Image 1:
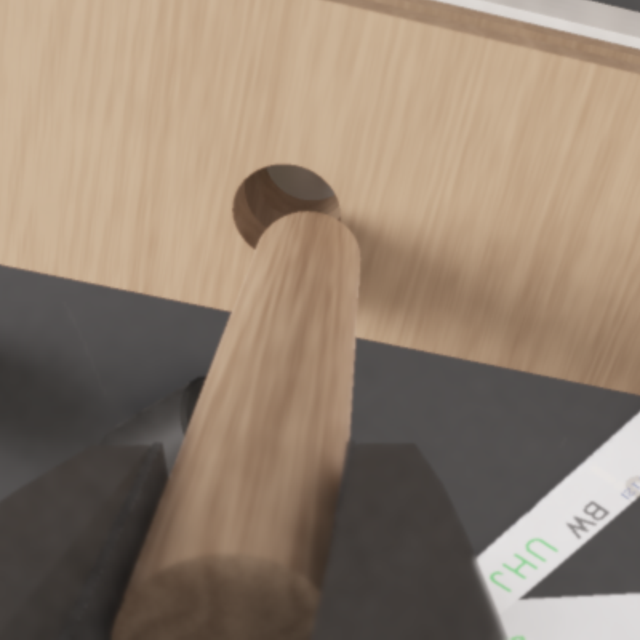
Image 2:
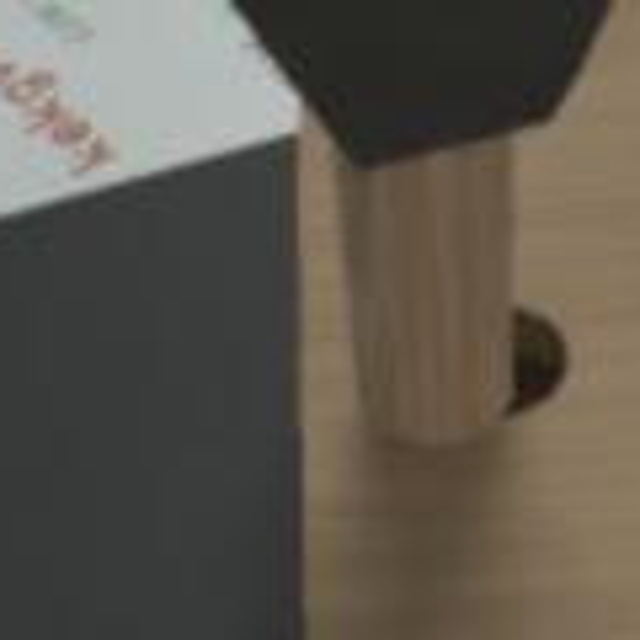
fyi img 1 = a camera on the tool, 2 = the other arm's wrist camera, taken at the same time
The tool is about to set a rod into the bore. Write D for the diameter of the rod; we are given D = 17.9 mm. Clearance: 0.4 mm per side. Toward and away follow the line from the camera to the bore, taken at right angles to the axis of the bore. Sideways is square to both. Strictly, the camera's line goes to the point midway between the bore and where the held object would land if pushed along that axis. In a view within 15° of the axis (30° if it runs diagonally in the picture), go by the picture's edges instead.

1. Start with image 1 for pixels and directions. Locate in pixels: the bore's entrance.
[286, 213]

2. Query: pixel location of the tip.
[308, 259]

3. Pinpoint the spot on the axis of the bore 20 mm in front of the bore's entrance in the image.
[256, 284]

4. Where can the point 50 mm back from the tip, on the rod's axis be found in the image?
[251, 525]

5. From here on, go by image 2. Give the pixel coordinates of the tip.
[434, 384]

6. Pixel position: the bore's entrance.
[489, 360]

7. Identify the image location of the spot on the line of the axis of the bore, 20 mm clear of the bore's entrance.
[472, 225]

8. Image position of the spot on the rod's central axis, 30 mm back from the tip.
[424, 181]

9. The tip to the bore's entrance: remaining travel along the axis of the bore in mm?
2 mm

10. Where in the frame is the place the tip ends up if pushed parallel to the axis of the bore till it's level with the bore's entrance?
[436, 398]

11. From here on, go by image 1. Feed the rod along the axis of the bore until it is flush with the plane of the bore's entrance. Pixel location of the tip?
[310, 251]

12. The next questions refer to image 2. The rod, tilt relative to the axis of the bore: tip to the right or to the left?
Left

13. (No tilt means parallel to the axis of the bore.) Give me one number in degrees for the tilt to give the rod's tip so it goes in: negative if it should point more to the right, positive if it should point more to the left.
-4.3°

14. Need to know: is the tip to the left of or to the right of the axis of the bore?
Left

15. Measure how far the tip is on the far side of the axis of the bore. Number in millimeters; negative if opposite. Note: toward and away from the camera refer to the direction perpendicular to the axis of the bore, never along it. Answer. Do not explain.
-5

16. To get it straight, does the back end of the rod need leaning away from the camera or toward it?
Away from the camera

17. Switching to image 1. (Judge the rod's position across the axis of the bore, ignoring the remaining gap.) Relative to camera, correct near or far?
Near

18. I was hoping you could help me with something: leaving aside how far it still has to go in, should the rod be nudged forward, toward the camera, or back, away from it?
forward

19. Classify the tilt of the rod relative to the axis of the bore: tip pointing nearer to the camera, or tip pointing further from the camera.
Further

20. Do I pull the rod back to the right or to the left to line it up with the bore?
left

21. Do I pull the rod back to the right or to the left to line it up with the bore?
left
